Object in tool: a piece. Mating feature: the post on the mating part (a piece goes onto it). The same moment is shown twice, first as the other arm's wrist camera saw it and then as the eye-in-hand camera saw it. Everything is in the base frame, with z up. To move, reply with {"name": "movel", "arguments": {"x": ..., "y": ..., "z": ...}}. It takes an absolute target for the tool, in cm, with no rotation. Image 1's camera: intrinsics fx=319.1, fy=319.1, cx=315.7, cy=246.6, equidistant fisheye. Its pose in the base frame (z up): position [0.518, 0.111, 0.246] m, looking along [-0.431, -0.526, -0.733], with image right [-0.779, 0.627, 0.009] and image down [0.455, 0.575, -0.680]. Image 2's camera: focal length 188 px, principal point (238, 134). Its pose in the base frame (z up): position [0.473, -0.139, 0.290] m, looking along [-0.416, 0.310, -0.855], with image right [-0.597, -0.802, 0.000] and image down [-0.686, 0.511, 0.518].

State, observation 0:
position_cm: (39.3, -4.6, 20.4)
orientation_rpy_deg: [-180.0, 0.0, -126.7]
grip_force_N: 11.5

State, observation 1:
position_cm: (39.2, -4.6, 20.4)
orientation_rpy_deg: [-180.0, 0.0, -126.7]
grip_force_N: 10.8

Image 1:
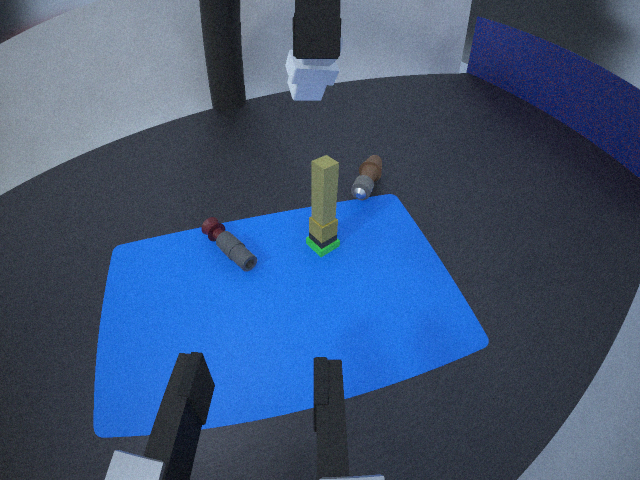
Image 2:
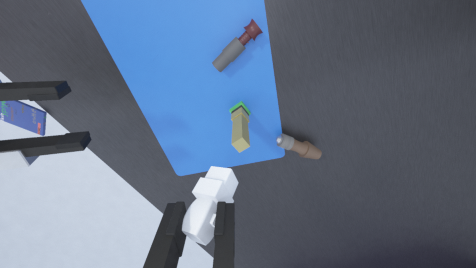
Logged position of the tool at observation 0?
(39.3, -4.6, 20.4)
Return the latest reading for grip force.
10.8 N
